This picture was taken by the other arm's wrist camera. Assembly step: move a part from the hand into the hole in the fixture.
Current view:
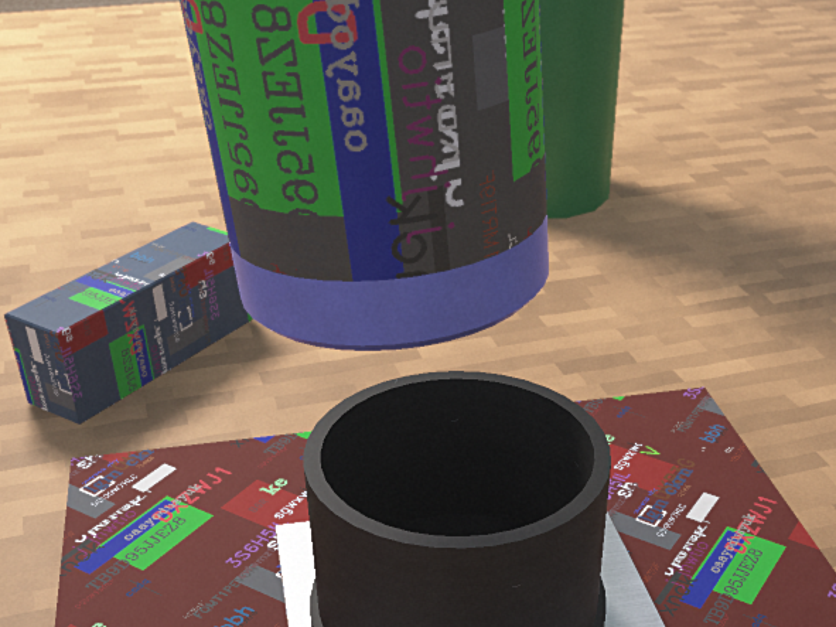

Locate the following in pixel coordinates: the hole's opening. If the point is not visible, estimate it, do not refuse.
[458, 450]
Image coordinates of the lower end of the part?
[397, 285]
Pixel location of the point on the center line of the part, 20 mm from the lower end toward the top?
[383, 175]
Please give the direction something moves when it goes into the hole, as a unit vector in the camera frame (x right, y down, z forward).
[-0.02, 0.79, 0.61]
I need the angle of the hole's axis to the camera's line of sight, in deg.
55
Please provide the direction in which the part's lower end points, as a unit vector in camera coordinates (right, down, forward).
[0.06, 0.82, 0.57]
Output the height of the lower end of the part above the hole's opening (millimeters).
40.9
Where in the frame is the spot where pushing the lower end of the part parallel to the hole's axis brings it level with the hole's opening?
[404, 470]
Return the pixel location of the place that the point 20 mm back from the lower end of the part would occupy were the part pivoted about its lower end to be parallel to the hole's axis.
[392, 177]
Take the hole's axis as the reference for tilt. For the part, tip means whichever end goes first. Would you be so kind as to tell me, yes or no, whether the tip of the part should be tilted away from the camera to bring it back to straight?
Yes
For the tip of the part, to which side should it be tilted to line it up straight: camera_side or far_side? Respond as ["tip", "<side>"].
["tip", "far_side"]
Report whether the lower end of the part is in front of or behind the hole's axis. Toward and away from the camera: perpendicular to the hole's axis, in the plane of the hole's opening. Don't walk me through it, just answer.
In front
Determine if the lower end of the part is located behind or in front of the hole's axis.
In front
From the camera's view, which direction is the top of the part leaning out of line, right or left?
Left
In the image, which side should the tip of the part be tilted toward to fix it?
Left
